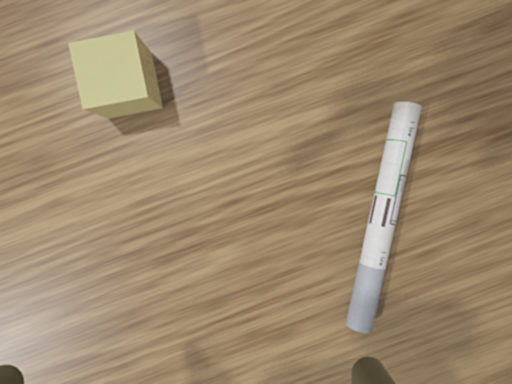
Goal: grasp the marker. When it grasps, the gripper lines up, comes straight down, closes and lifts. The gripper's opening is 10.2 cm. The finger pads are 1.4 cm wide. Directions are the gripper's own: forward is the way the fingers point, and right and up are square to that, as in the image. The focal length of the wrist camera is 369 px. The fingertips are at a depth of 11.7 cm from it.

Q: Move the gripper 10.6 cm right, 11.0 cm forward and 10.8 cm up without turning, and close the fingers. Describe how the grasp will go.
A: A finger catches its edge, and pushes it aside.

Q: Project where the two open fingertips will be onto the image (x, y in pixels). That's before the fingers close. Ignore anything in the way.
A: (306, 99) and (474, 97)

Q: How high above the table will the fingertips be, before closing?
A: 0.9 cm

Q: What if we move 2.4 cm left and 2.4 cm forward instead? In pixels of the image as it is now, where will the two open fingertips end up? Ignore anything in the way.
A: (1, 348) and (271, 342)

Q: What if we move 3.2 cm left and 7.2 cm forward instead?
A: (49, 302) and (250, 298)

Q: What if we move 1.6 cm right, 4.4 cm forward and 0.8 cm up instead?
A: (123, 305) and (358, 301)
